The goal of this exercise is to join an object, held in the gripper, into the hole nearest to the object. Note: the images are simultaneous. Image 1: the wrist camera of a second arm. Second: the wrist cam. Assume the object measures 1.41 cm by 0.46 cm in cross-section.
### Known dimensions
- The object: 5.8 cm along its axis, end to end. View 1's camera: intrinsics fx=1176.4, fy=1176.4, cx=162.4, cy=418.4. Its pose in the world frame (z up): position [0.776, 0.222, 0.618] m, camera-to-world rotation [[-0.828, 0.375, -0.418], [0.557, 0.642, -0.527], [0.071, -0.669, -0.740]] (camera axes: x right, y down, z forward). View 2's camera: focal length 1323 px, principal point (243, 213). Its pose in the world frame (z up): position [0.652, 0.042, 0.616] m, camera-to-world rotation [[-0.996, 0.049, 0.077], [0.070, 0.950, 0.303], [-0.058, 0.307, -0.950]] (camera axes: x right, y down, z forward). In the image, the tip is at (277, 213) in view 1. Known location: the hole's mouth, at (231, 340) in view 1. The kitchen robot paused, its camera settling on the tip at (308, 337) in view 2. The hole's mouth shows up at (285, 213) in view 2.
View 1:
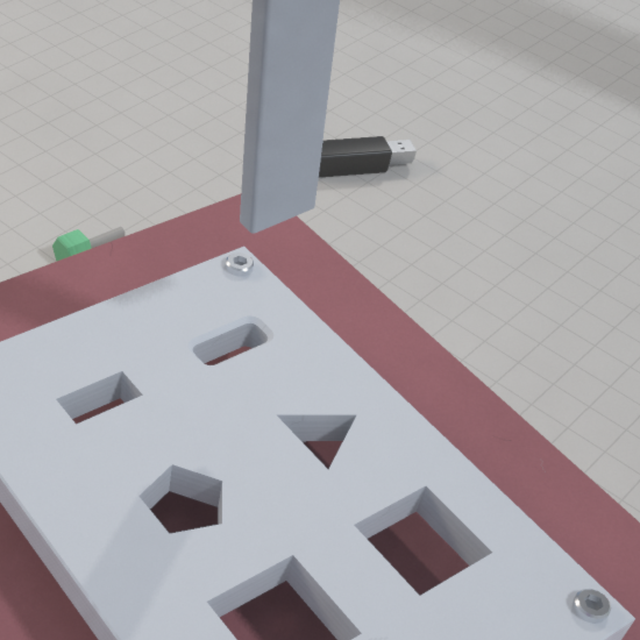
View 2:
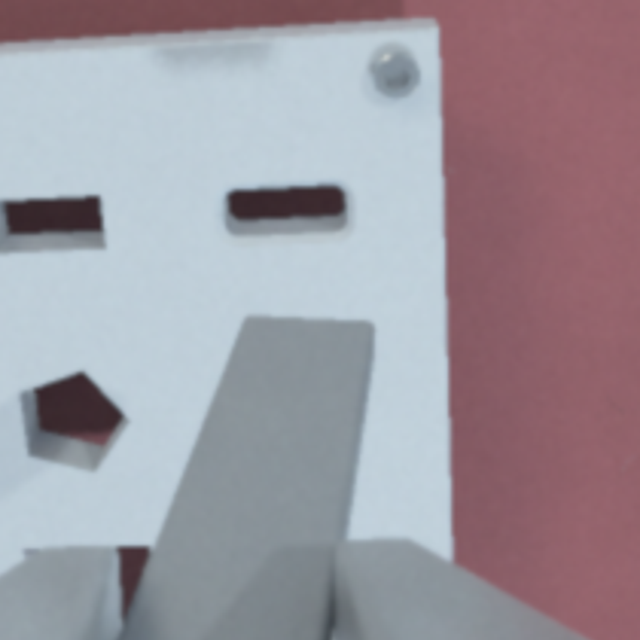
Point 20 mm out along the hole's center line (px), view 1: (243, 264)
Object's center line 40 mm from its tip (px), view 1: (295, 16)
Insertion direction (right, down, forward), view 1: [-0.07, 0.67, 0.74]
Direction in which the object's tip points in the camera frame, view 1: [0.01, 0.63, 0.78]
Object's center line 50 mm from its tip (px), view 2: (232, 621)
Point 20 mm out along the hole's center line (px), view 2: (280, 266)
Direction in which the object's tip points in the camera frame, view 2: [0.15, -0.32, 0.94]
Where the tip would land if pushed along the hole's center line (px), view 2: (311, 236)
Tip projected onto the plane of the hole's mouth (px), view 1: (254, 344)

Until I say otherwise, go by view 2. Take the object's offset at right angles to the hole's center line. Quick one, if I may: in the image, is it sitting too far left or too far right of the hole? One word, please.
right

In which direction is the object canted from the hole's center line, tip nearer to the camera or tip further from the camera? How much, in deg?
Nearer, 1°

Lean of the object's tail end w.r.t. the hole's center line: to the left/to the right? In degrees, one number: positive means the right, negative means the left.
-6

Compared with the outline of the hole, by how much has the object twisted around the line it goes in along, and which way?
Clockwise, 3°.

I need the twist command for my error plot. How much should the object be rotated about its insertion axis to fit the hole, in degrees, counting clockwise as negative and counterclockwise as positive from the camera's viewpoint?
3°

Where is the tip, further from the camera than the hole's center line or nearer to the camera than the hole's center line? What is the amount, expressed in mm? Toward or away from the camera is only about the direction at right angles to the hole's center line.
Further, 3 mm

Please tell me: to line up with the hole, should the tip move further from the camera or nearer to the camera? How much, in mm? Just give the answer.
Nearer, 3 mm
